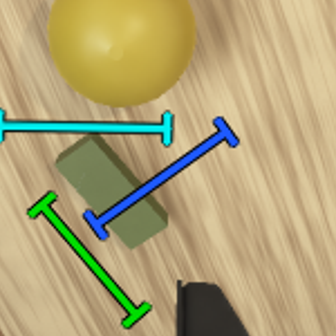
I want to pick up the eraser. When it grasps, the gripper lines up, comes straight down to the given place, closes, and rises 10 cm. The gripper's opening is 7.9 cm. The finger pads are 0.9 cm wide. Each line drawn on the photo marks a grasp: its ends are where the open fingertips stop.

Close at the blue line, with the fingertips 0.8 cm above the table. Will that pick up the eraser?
Yes.
